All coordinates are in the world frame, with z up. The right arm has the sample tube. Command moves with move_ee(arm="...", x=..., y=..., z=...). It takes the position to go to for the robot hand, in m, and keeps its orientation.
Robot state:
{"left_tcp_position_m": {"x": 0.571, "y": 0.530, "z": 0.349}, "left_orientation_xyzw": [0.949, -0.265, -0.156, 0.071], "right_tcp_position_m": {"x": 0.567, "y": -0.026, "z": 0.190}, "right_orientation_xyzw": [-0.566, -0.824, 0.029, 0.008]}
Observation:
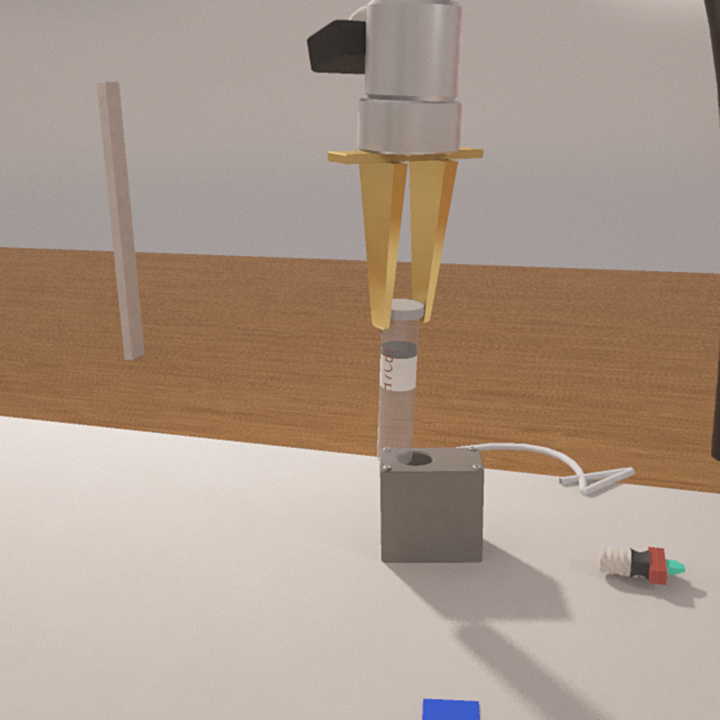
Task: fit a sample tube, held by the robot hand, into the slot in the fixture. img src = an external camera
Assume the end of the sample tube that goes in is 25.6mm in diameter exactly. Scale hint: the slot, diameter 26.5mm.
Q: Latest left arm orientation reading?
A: [0.949, -0.265, -0.156, 0.071]
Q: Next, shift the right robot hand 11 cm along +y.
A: move_ee(arm="right", x=0.567, y=0.084, z=0.190)
